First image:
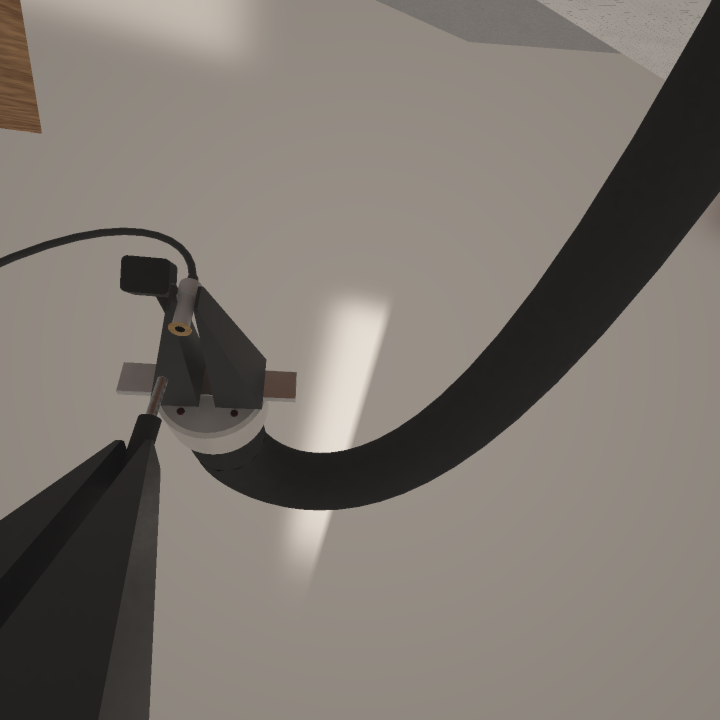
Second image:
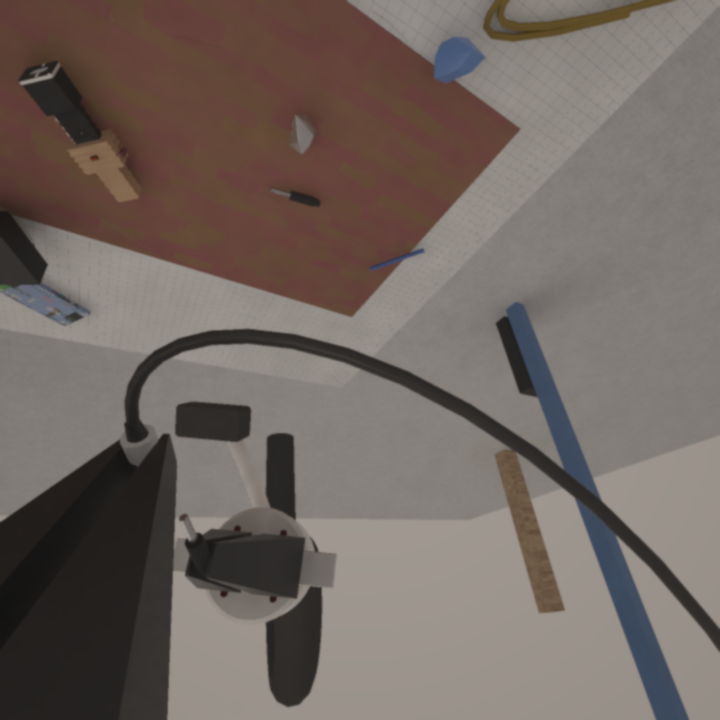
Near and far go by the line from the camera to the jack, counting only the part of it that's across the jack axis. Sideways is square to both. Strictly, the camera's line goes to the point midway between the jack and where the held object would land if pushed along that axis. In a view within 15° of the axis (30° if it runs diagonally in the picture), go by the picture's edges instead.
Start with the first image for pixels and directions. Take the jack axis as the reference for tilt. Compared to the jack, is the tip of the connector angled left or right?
Right.

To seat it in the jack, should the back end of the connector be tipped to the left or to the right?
right

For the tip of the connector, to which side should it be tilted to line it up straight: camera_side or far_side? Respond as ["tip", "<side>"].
["tip", "far_side"]

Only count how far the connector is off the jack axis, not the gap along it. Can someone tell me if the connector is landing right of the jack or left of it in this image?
It's landing left of it.

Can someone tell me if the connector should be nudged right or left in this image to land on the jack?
It should be nudged right.

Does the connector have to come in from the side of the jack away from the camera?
No
